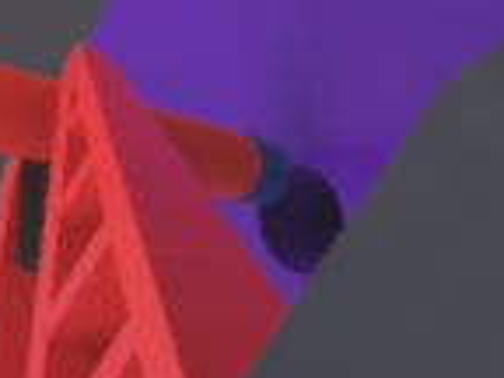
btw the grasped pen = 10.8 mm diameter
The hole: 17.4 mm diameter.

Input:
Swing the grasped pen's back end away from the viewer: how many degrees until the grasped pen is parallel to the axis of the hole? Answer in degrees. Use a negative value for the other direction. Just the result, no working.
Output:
+4
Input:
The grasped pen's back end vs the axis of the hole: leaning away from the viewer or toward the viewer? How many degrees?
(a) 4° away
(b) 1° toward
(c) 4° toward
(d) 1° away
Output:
c
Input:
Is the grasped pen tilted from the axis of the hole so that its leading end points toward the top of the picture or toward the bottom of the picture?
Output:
down
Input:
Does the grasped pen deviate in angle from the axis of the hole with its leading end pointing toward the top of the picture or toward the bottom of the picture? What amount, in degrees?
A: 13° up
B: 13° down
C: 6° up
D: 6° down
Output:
D
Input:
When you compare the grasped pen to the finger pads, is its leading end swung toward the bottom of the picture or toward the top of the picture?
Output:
down
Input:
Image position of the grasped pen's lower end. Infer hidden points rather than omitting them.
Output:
(264, 172)
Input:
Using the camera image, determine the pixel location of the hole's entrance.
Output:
(299, 219)
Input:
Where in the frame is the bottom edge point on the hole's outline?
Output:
(303, 274)
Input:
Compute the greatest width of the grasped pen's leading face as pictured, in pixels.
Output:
54 px
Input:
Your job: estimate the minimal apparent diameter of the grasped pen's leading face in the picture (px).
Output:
44 px
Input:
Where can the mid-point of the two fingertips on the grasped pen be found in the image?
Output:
(57, 110)
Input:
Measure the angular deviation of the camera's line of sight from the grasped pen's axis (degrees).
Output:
33°
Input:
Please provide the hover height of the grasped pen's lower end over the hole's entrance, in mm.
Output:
9 mm
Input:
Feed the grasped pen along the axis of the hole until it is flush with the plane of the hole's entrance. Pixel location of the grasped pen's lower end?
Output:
(294, 172)
